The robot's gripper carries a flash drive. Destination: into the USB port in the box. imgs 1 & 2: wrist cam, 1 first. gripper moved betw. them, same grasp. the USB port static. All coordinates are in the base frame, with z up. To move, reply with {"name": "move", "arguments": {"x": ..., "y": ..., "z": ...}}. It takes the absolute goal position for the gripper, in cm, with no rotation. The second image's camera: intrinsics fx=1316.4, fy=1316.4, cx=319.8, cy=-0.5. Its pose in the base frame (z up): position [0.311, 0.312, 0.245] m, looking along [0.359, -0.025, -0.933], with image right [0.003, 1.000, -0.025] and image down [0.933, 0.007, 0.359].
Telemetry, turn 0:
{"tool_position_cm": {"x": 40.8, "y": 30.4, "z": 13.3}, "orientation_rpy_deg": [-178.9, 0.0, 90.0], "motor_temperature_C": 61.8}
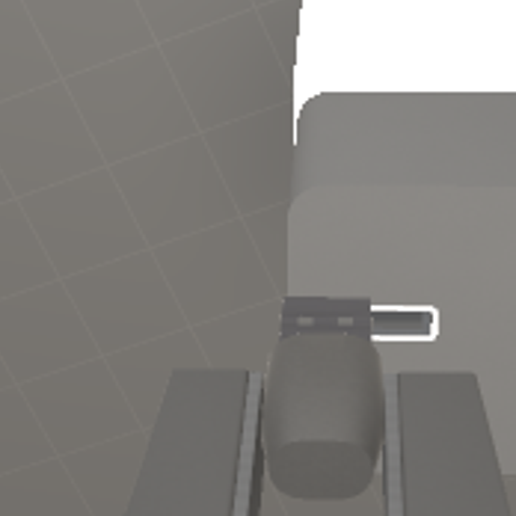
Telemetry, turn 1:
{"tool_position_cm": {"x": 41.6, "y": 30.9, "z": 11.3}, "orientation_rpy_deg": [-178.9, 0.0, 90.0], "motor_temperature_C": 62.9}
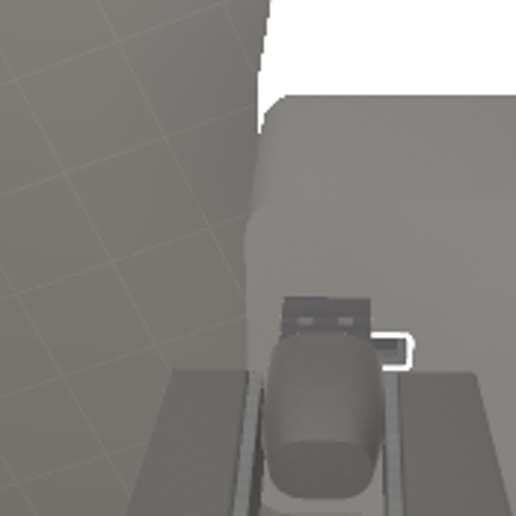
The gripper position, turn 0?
{"x": 40.8, "y": 30.4, "z": 13.3}
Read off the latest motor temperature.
62.9 C
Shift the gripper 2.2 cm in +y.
{"name": "move", "arguments": {"x": 41.6, "y": 33.1, "z": 11.3}}
